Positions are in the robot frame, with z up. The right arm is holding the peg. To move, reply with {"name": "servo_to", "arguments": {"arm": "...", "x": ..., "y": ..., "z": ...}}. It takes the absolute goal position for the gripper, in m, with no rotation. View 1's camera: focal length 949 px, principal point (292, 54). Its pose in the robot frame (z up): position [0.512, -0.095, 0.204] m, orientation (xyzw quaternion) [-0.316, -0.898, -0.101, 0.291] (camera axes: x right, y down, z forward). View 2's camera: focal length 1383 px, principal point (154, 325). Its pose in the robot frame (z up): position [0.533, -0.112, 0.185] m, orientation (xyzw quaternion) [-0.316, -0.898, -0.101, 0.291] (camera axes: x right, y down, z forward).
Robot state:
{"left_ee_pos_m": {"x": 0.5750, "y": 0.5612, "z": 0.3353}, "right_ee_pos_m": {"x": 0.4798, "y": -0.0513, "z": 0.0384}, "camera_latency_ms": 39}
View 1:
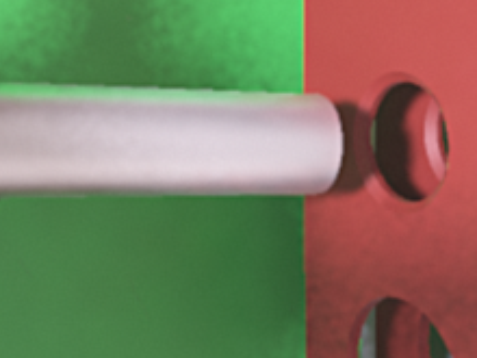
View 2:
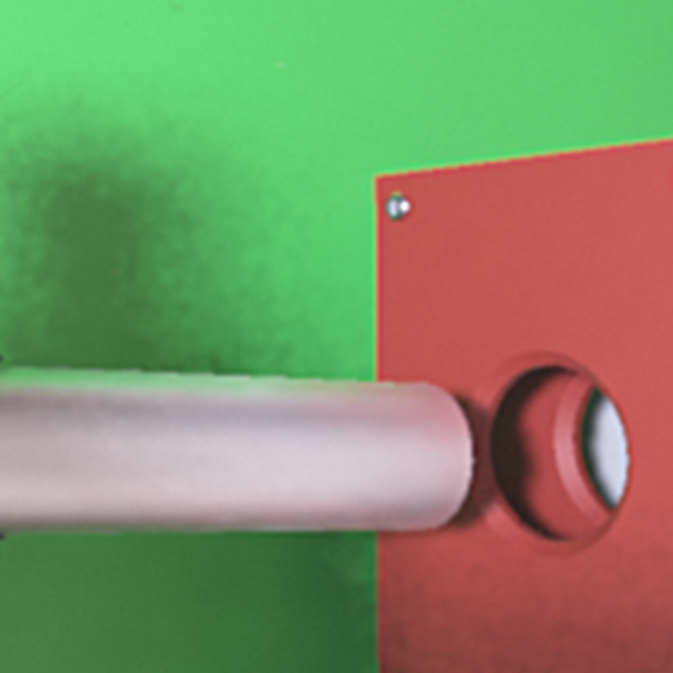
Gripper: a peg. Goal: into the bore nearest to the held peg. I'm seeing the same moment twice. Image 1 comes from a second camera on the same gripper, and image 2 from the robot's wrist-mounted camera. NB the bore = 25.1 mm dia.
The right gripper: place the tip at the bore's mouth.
{"name": "servo_to", "arguments": {"arm": "right", "x": 0.4686, "y": -0.0426, "z": 0.0474}}
